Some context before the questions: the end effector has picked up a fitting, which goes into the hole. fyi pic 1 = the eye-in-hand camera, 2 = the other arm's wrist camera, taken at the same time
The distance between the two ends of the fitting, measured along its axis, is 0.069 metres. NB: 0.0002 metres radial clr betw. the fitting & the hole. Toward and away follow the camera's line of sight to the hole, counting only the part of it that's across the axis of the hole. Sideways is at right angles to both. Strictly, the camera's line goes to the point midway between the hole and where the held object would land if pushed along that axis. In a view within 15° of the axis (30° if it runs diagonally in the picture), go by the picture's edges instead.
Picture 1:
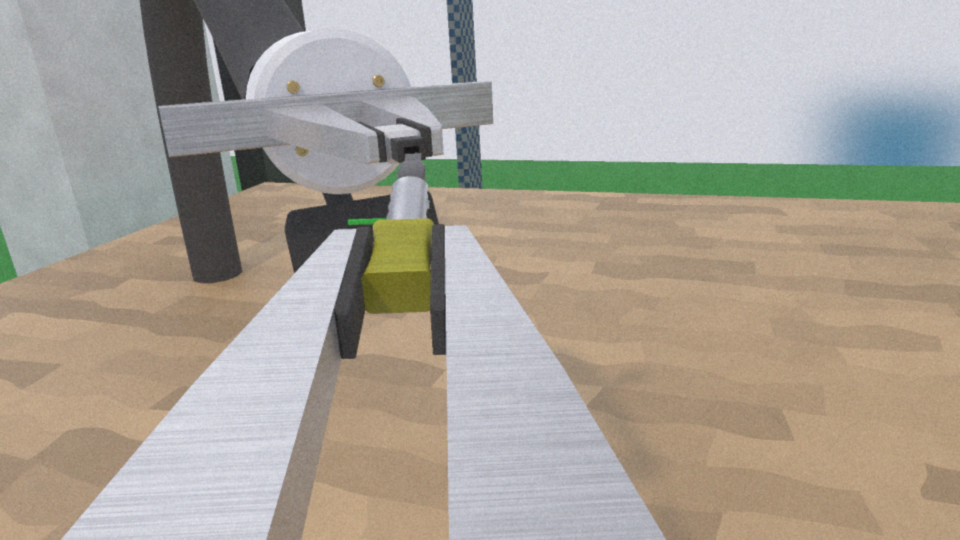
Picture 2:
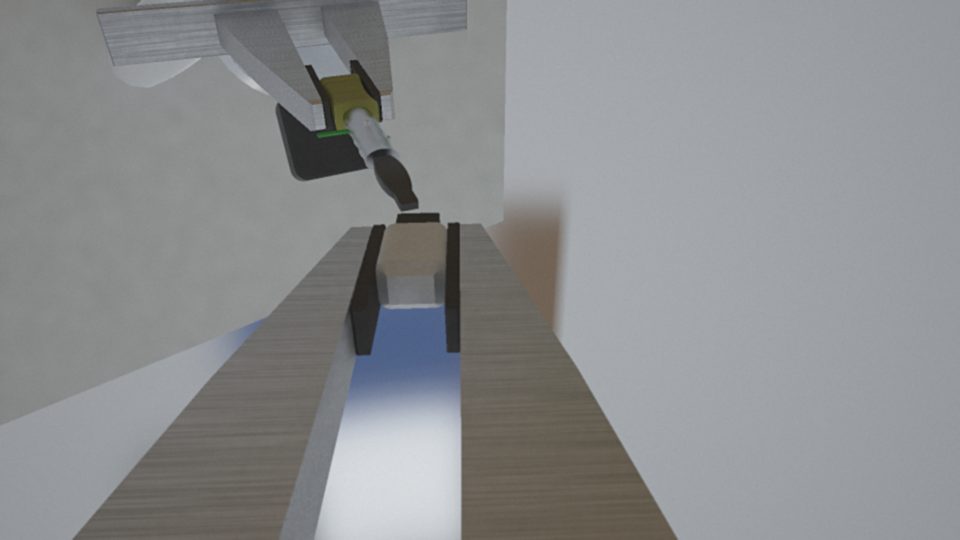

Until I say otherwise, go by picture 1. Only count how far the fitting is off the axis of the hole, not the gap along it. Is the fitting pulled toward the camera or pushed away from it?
pulled
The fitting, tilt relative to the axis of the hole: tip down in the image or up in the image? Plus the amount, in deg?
17° up
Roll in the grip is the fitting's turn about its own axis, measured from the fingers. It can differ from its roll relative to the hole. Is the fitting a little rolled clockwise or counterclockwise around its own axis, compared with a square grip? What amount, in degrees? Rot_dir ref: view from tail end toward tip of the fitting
0°
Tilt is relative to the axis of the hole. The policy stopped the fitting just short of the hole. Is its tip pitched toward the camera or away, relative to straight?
Its tip is pitched away from the camera.
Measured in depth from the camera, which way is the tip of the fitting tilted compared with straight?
Away from the camera
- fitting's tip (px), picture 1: (413, 156)
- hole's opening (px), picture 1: (411, 150)
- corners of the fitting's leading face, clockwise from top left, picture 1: (406, 153), (420, 153), (420, 159), (407, 160)
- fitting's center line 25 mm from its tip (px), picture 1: (409, 192)
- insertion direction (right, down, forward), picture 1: [-0.39, -0.30, 0.87]
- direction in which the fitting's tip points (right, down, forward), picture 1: [-0.05, -0.47, 0.88]
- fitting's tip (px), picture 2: (410, 206)
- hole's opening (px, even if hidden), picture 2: (419, 226)
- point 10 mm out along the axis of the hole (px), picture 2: (422, 205)
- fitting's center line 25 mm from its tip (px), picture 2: (379, 154)
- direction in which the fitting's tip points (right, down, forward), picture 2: [0.37, 0.56, -0.74]
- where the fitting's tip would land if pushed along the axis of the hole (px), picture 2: (406, 226)
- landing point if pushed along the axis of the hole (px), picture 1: (403, 151)
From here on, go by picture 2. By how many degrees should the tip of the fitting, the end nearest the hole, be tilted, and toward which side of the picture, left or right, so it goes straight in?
21° to the left
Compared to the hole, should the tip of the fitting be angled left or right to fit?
Left.
